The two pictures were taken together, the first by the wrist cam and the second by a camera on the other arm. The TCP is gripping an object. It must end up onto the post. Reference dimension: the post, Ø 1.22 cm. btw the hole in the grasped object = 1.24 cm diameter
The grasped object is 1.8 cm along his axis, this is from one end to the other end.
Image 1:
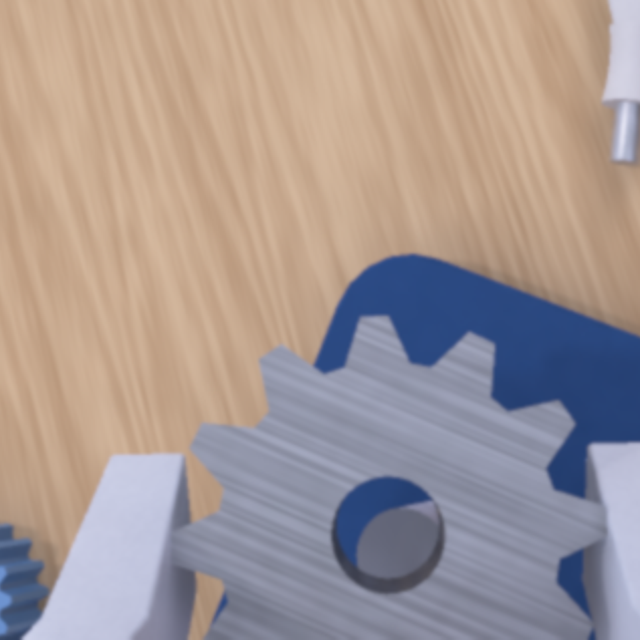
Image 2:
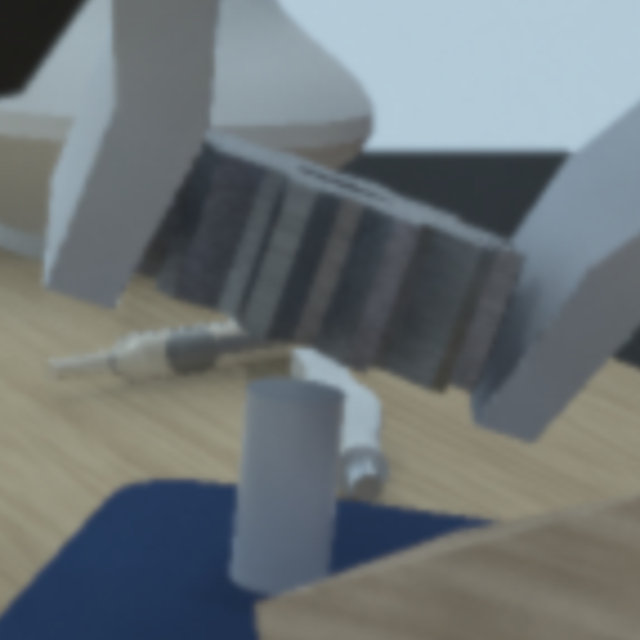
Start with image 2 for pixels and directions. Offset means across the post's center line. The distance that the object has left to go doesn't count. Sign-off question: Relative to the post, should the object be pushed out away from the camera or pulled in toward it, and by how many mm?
In toward the camera, 4 mm
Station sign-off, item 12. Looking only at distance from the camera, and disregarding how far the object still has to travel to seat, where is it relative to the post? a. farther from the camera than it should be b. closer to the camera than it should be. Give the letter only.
a
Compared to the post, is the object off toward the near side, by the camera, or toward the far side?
Toward the far side, 4 mm.
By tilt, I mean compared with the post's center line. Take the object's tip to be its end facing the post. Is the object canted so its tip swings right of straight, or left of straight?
Left
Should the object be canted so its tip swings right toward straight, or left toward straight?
Right
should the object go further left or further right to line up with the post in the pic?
further right
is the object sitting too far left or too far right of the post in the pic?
too far left
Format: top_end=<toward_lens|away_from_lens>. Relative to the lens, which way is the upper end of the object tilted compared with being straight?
top_end=away_from_lens
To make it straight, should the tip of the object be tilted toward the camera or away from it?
The tip should be tilted 5° away from the camera.
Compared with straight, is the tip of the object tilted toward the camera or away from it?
The tip is tilted 5° toward the camera.
